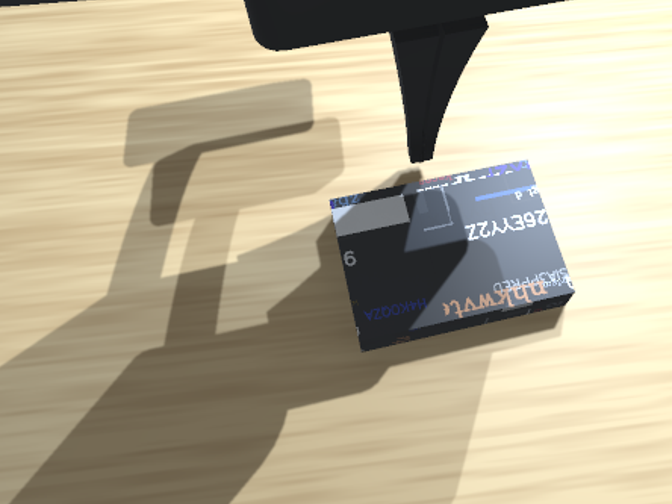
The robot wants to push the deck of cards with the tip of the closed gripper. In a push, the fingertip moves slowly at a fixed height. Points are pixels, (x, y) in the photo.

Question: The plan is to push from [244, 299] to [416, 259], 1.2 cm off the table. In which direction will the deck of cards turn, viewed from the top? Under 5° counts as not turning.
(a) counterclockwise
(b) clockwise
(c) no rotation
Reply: c

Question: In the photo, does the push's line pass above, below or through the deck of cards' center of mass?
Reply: Through it

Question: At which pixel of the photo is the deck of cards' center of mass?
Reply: [447, 252]
